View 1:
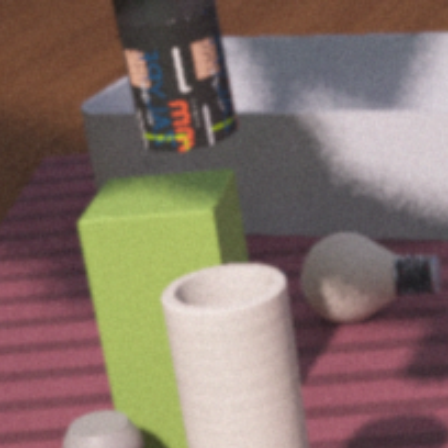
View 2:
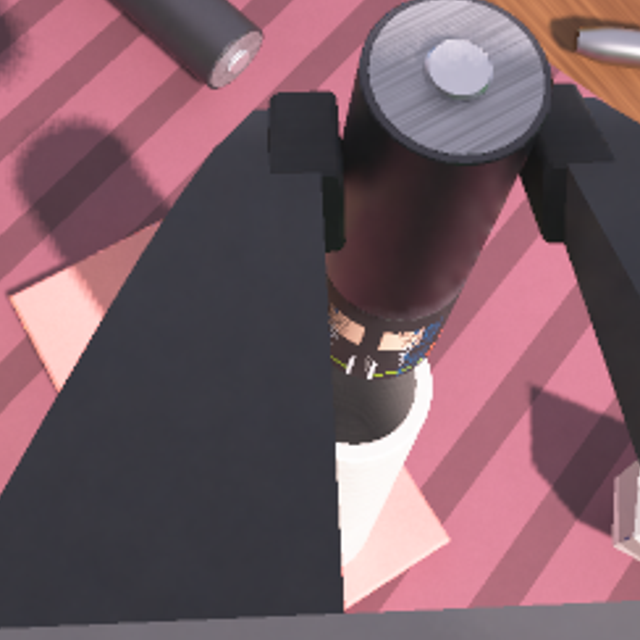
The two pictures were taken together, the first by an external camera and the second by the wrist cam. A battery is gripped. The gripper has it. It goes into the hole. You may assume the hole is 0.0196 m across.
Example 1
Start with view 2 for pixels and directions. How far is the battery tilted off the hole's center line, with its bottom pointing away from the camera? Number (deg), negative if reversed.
2
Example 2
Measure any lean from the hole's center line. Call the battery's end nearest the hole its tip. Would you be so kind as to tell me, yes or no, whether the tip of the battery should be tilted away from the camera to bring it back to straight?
No
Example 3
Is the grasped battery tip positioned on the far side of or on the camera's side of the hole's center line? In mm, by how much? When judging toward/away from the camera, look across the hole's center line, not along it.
Camera's side, 1.5 mm
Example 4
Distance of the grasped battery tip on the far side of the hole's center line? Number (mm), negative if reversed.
-1.5
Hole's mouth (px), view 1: [223, 286]
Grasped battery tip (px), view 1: [190, 135]
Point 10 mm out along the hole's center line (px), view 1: [215, 238]
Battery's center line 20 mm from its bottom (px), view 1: [169, 29]
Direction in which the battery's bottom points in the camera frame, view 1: [0.16, 0.85, 0.50]
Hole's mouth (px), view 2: [352, 380]
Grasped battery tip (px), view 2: [372, 313]
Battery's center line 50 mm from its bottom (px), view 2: [431, 146]
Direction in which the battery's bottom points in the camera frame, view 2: [-0.10, 0.51, 0.86]
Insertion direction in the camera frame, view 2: [-0.10, 0.54, 0.84]
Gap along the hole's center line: 30.5 mm
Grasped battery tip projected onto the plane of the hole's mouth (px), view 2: [348, 389]
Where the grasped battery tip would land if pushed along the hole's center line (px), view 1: [215, 288]
